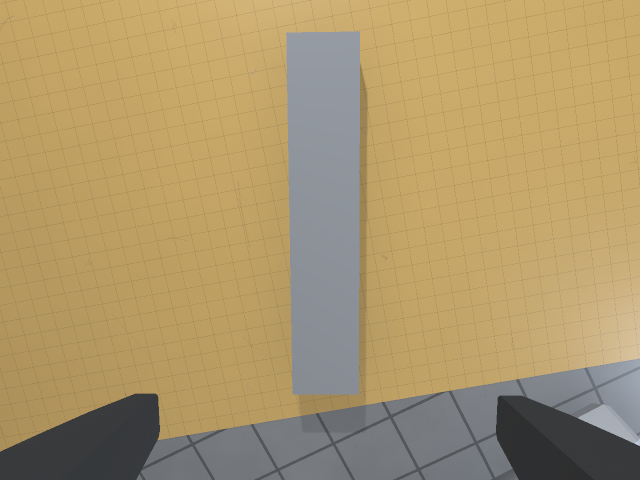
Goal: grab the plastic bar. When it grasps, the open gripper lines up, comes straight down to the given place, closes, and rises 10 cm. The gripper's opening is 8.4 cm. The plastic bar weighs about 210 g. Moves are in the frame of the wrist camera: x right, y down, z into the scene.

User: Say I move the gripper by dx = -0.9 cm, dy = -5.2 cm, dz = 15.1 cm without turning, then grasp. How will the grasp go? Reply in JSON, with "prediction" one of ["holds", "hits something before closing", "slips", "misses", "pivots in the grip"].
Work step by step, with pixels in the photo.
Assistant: Open fingertips: (236, 224) and (378, 224)
Their height above the table: 2.2 cm
Way in: clear.
The fingers overlap it by 0.6 cm from their tips.
Width at the pads: 3.9 cm
Once gripped, the pads press on it head-on.
Weight: about 210 g
Center of mass: (324, 220), 0.2 cm horizontally from the middle of where it's gripped
The pads can hold that.
Answer: {"prediction": "holds"}

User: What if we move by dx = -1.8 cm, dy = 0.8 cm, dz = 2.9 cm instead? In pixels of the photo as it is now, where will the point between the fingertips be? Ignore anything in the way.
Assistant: (267, 403)

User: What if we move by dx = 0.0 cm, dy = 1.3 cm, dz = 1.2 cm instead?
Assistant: (326, 444)
